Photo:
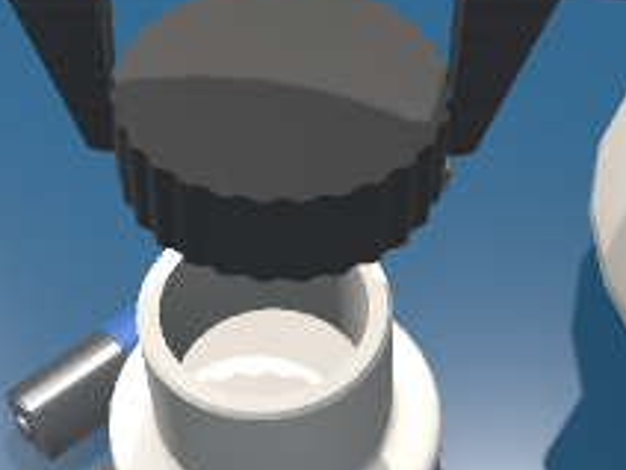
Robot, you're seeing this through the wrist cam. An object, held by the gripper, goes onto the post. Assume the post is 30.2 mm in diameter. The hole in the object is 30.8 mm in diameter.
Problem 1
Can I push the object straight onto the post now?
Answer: No. Tilt the object's top 3 degrees left and 5 degrees closer to the camera, pivoting on its leading end. Move the object 3.2 mm left and 2.0 mm closer to the camera. Then guide it straight on.

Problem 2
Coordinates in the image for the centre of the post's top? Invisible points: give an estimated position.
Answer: (263, 305)

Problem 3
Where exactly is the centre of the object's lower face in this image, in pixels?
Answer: (279, 161)

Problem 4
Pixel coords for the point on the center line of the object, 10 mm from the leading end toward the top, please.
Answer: (279, 90)

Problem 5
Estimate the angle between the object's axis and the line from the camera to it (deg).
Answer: 47 degrees

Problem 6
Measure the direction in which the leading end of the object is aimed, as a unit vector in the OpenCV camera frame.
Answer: [0.04, 0.76, 0.65]

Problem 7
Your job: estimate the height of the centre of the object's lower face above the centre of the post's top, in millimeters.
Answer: 22.9 mm

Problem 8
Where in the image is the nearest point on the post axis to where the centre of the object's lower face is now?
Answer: (251, 177)

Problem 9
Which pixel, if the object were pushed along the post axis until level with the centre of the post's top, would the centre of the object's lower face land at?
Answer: (289, 289)

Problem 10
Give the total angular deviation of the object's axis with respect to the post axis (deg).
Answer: 6 degrees
